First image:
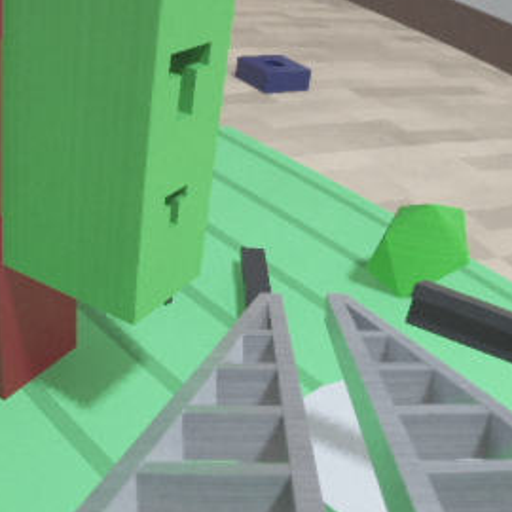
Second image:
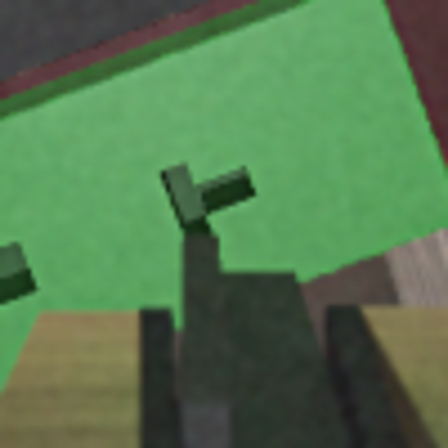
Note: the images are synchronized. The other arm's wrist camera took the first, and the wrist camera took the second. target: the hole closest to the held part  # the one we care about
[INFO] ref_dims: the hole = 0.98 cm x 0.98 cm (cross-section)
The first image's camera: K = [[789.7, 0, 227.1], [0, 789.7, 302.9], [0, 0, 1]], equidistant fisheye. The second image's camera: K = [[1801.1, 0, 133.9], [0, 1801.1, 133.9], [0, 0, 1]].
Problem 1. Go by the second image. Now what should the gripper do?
Twist the held part 20 degrees counterclockwise, as seen from its back end. Then guide it straight in.
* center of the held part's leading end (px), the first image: (412, 301)
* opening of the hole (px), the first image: (174, 209)
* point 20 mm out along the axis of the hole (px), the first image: (247, 237)
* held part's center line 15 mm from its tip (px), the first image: (477, 325)
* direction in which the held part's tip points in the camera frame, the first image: [-0.86, -0.34, 0.37]
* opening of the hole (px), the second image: (212, 195)
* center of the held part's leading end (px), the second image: (239, 289)
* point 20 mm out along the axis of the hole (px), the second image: (219, 220)
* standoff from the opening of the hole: 61 mm
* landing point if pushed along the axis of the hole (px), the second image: (211, 195)
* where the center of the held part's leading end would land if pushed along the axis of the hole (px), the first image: (174, 208)
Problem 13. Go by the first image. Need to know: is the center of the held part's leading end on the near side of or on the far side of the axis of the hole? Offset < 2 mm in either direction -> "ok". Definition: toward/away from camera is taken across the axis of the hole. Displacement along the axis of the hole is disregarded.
ok
